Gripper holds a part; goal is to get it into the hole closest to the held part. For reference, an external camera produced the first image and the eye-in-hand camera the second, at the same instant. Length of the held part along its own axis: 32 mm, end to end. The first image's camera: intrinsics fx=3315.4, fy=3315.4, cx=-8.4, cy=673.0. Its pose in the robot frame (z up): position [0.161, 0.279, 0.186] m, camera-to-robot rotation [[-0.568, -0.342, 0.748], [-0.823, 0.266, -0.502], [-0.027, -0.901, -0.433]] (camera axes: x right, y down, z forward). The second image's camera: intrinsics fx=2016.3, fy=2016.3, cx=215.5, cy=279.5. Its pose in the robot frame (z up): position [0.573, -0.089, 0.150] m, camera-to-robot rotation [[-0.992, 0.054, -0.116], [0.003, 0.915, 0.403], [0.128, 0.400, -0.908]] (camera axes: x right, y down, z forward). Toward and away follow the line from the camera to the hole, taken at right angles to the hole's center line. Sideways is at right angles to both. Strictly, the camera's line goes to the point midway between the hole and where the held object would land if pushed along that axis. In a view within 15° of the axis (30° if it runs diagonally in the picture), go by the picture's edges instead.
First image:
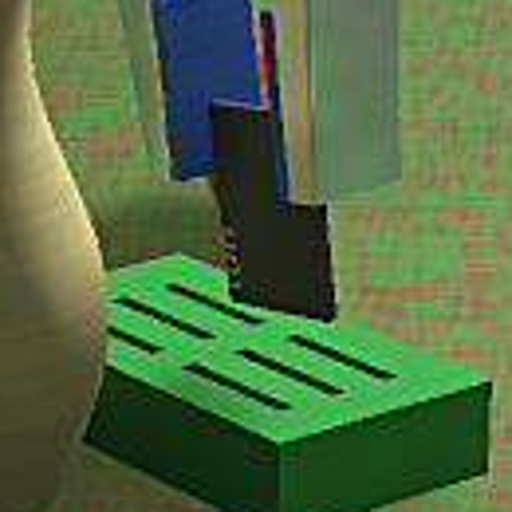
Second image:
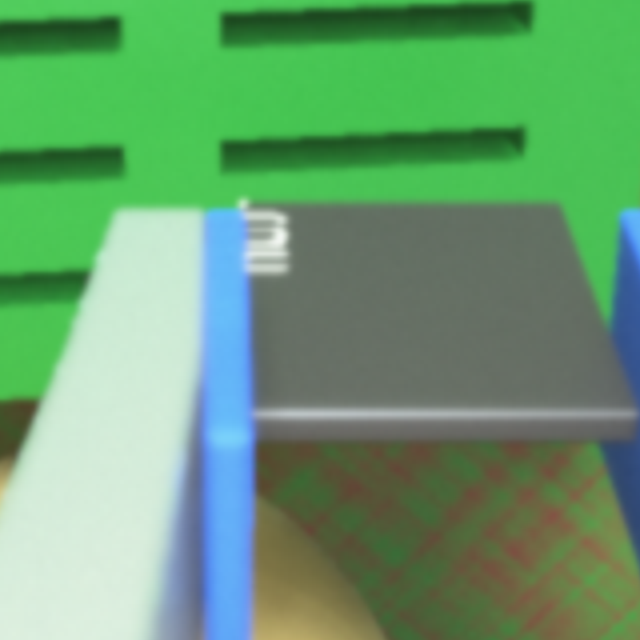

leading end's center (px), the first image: [282, 311]
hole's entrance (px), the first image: [288, 371]
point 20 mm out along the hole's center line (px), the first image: [290, 250]
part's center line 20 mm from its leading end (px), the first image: [269, 185]
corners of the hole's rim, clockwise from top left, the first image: [232, 352], [246, 348], [346, 391], [332, 396]
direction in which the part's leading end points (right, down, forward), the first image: [0.13, 0.93, 0.35]
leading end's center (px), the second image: [399, 212]
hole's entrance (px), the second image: [374, 150]
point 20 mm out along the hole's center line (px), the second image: [430, 247]
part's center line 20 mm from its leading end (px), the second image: [424, 336]
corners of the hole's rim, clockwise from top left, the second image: [220, 140], [526, 126], [524, 160], [220, 175]
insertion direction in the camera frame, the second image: [-0.13, -0.40, 0.91]
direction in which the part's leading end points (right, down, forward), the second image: [0.00, -0.44, 0.90]
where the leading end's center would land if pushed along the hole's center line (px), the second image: [372, 165]
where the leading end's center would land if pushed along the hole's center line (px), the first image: [282, 373]

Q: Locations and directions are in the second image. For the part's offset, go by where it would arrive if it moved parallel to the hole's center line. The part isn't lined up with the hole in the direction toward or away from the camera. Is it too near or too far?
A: Too far

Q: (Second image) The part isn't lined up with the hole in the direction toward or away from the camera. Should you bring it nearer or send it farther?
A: Nearer

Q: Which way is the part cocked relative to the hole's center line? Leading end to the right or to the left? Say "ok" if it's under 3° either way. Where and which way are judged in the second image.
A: right

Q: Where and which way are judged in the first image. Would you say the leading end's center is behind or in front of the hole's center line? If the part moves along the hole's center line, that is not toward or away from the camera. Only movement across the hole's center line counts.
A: in front

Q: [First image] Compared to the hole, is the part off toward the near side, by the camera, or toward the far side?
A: Toward the near side, 0.7 mm.
